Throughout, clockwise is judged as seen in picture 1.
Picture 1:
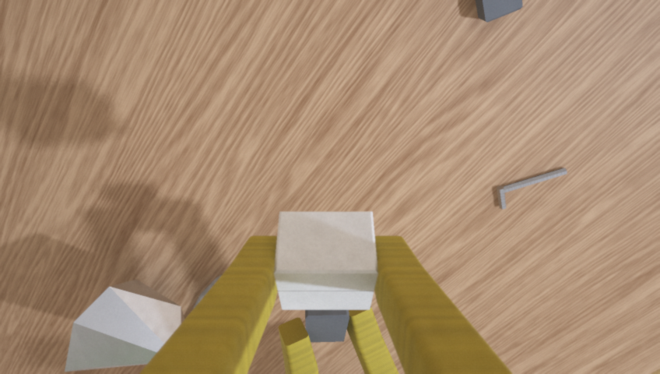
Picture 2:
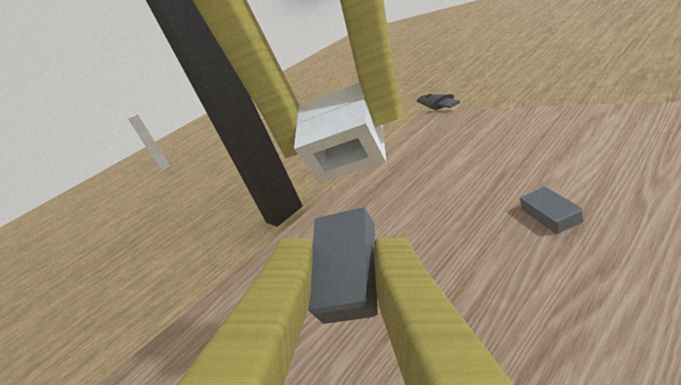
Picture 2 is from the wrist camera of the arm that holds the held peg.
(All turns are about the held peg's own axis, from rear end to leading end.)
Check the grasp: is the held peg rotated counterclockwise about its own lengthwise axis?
no
